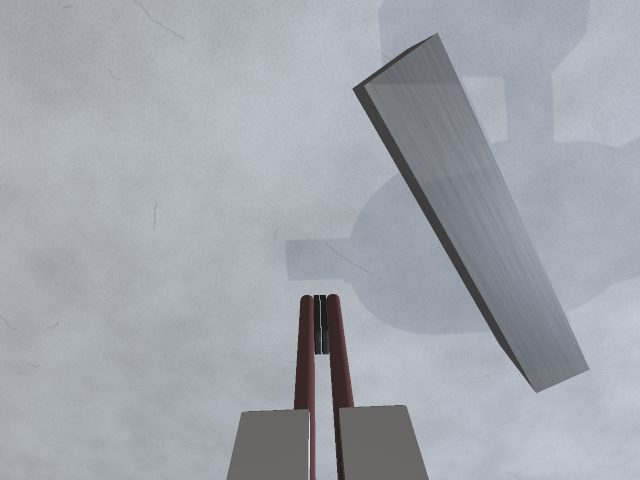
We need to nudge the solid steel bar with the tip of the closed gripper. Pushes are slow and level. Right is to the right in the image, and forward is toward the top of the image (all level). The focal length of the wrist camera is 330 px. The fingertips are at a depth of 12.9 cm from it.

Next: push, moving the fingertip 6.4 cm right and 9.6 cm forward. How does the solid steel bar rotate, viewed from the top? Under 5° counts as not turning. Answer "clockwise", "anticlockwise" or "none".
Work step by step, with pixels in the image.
The push goes from (320, 305) to (549, 12).
In the image, it goes mostly up.
The center of mass is at (478, 237). Projected to the push's height, it's at (492, 249).
The push's line passes left of the center of mass.
Pushing up, left of the center of mass, turns it clockwise.
Answer: clockwise
